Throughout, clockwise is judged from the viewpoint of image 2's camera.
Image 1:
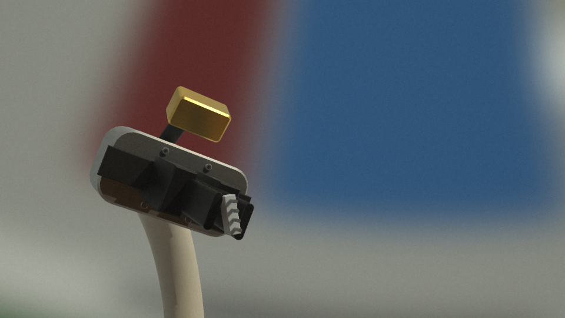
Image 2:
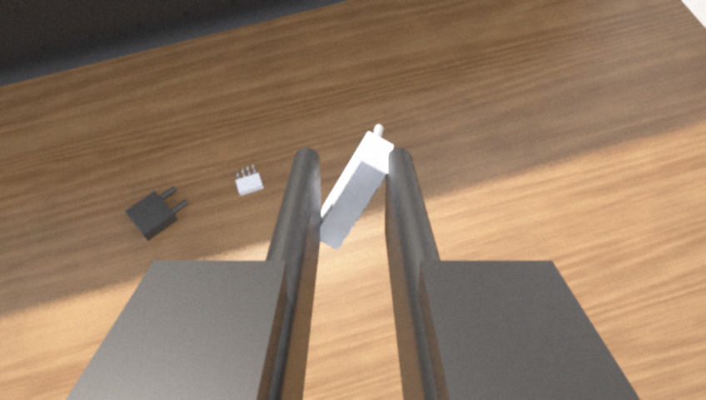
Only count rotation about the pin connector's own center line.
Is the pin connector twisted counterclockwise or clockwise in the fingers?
Clockwise
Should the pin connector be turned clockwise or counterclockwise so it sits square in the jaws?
Counterclockwise
